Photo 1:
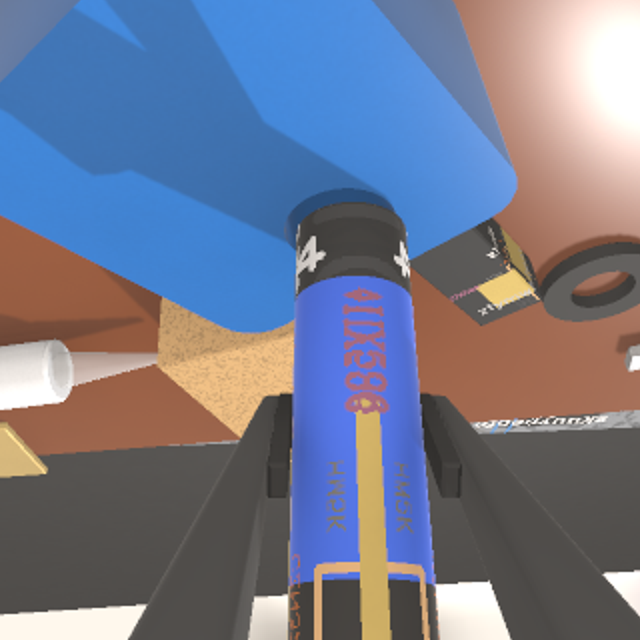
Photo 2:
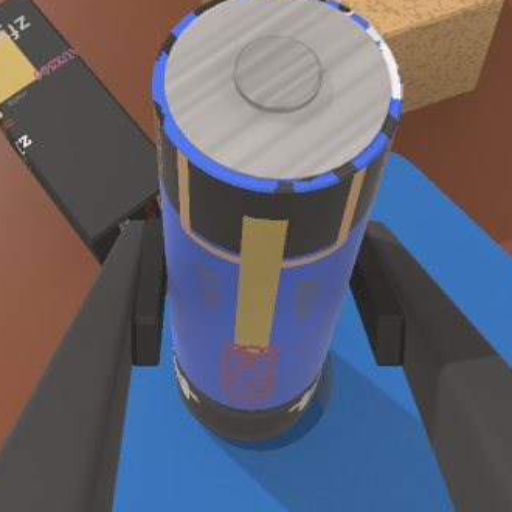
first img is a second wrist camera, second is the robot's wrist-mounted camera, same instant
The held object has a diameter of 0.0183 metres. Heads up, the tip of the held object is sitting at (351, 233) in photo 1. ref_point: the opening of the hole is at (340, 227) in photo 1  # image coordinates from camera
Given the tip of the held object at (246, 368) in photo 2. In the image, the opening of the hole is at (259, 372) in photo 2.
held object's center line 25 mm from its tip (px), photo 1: (355, 372)
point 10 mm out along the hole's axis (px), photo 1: (347, 275)
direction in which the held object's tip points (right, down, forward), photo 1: [0.00, -0.86, 0.52]
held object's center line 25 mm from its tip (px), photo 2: (254, 292)
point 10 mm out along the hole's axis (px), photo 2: (256, 353)
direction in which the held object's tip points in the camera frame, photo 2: [0.00, 0.59, 0.81]
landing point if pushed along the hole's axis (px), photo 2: (246, 370)
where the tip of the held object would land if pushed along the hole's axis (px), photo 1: (350, 228)
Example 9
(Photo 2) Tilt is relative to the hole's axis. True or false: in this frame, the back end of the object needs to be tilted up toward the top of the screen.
False
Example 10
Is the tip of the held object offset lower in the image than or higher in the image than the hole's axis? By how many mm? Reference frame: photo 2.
0.3 mm higher
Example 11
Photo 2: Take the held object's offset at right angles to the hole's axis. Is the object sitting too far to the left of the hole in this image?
Yes
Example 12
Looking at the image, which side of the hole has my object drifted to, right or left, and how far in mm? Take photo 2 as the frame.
Left, 1.6 mm
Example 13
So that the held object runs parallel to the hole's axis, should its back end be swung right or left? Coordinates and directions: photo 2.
left
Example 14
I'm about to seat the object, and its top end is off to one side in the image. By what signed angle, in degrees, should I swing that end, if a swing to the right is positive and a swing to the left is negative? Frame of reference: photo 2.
-5°
